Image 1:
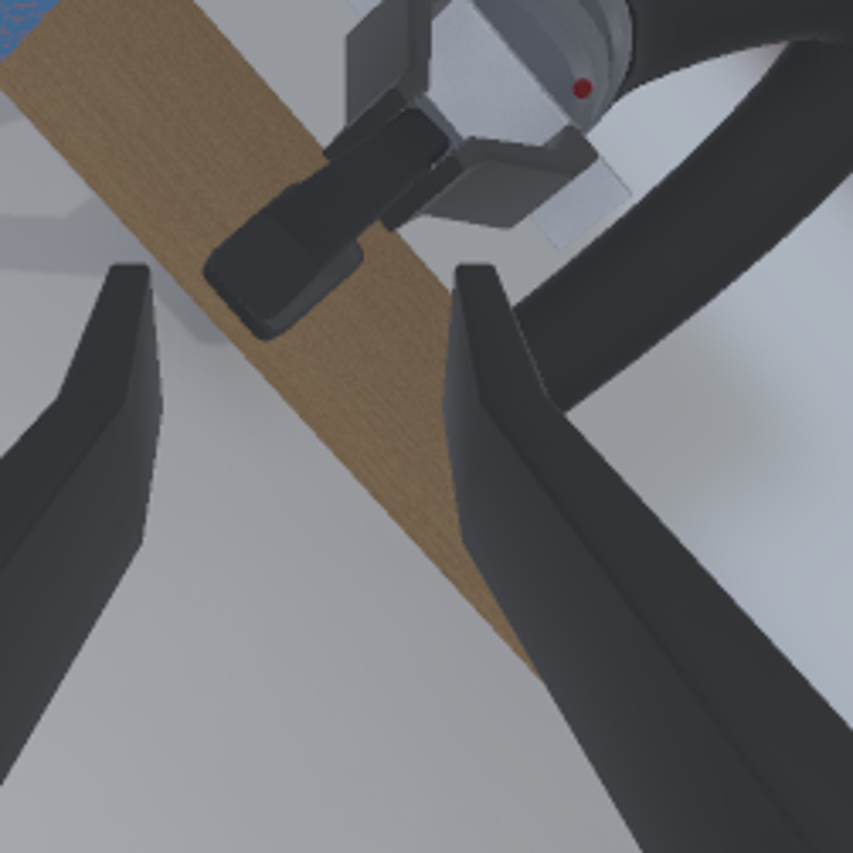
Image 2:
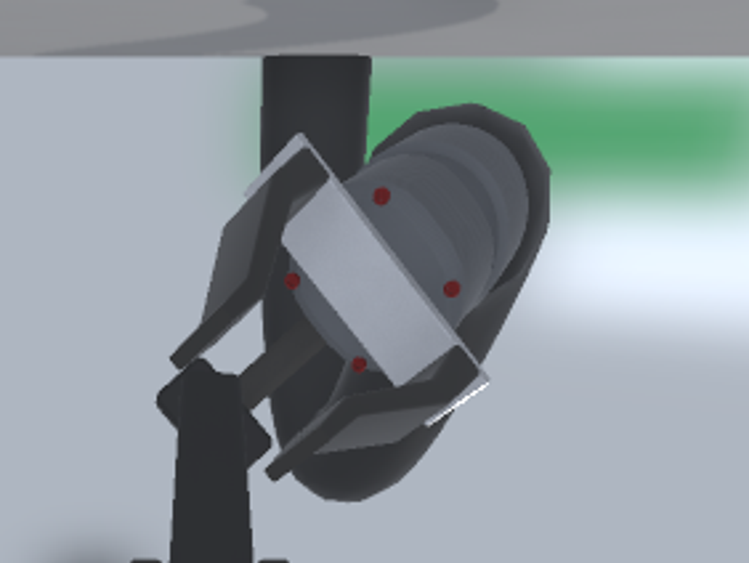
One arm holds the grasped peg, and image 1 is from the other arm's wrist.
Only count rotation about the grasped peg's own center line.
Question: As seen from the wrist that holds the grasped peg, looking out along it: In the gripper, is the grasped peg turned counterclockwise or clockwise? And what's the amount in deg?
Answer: Clockwise, 5°

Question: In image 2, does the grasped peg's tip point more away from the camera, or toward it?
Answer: Away

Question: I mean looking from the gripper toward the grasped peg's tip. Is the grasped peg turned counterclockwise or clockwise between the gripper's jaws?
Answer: Clockwise
